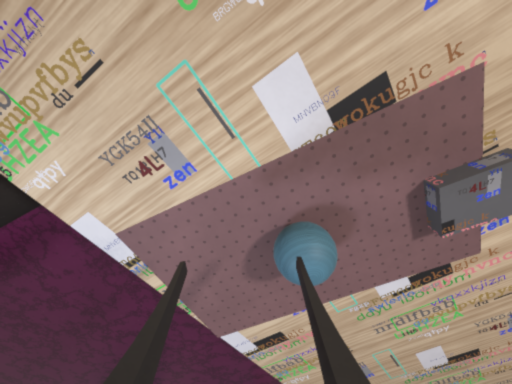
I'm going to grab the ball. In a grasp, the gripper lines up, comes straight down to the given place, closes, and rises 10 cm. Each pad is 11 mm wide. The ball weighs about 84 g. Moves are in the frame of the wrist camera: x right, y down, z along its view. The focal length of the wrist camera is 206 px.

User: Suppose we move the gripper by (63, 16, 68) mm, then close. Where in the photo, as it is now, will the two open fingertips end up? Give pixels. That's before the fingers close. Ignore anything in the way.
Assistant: (271, 257) and (344, 254)

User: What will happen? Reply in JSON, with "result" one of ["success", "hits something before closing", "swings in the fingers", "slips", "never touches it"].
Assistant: {"result": "success"}

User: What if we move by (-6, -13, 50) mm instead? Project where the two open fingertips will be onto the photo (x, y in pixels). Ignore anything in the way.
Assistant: (197, 232) and (278, 229)

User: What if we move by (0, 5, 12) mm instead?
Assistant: (191, 266) and (293, 262)

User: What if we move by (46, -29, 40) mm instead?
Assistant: (253, 216) and (339, 212)

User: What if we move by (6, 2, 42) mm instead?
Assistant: (209, 251) and (293, 247)

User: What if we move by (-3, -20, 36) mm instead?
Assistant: (197, 227) and (284, 224)

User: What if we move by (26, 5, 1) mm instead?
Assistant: (224, 271) and (333, 267)

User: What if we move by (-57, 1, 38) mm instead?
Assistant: (135, 251) and (221, 247)

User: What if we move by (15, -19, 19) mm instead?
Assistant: (214, 232) and (311, 228)
